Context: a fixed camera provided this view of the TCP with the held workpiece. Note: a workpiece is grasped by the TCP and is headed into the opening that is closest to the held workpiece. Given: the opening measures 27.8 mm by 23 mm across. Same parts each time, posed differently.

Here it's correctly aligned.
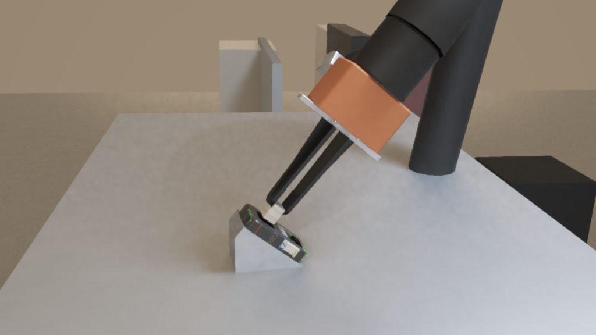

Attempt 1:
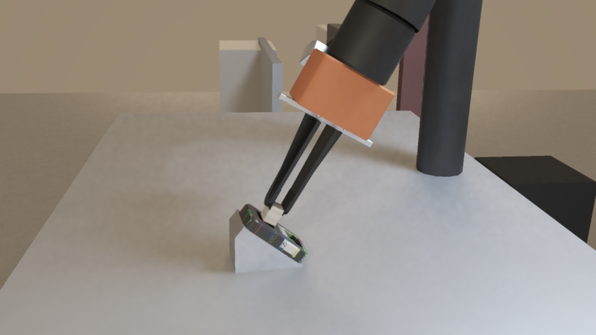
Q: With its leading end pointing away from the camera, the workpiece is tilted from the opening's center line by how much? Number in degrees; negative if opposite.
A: 5
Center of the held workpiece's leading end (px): (267, 220)
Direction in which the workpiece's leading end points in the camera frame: [-0.49, 0.85, 0.18]
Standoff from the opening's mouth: 1.6 mm
